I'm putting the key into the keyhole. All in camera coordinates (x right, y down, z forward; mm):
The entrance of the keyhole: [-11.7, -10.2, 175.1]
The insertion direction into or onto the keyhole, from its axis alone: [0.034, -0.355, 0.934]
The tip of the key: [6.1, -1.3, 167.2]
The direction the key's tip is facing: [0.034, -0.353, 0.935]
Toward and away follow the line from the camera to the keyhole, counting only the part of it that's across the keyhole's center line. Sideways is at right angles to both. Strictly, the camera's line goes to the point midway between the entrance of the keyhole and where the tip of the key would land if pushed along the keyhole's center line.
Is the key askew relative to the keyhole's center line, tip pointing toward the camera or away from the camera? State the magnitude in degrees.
Away, 0.1°

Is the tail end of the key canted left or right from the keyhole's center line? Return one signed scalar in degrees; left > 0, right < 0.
0.0

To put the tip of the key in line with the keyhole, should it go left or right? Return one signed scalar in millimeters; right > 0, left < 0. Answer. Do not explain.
-19

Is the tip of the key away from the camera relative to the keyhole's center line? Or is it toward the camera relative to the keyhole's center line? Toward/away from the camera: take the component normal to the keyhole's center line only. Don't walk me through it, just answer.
Away
